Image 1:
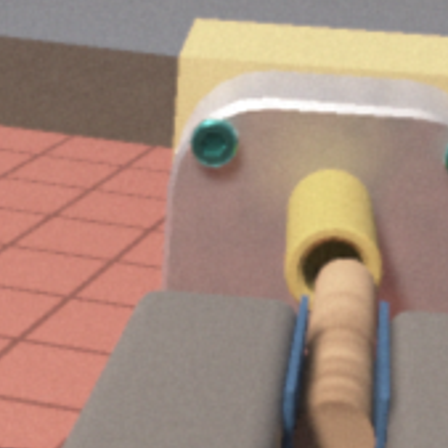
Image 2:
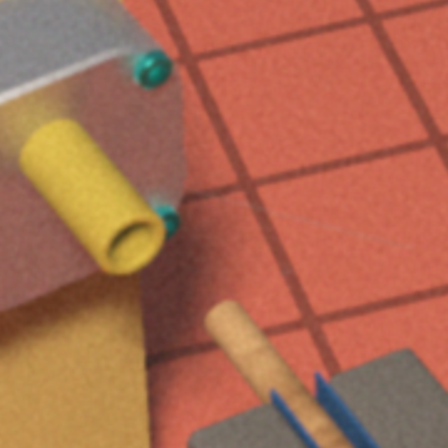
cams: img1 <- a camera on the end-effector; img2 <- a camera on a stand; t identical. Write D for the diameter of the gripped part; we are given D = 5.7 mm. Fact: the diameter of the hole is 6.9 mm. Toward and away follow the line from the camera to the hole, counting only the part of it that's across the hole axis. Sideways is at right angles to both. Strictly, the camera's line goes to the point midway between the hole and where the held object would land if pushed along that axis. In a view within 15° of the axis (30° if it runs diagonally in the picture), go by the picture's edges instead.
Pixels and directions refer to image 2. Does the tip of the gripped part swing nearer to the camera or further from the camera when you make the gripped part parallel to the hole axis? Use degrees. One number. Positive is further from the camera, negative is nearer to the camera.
-3

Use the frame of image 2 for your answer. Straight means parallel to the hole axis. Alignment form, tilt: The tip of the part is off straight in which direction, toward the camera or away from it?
The tip is off straight by 3° away from the camera.

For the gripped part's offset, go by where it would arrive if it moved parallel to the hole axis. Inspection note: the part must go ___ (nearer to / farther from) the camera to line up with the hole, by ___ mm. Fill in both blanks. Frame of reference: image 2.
Farther from, 6.0 mm

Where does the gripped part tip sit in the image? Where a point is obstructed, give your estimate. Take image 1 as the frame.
(345, 289)

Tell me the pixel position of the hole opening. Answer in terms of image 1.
(333, 272)

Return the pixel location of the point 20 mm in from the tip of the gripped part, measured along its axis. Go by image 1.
(339, 363)

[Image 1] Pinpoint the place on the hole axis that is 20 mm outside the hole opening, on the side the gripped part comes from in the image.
(337, 340)

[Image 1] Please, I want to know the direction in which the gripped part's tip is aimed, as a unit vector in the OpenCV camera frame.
[0.03, -0.06, 1.00]

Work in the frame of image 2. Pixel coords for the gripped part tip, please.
(223, 318)

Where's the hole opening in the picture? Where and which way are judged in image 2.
(132, 245)

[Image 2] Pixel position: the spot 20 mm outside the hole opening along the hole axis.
(206, 333)

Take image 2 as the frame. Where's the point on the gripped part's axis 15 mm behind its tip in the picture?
(278, 387)

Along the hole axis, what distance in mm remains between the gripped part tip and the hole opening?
24.6 mm

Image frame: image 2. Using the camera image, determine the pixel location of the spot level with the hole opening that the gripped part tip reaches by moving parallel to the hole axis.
(131, 209)

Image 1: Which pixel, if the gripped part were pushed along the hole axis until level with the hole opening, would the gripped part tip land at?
(339, 212)
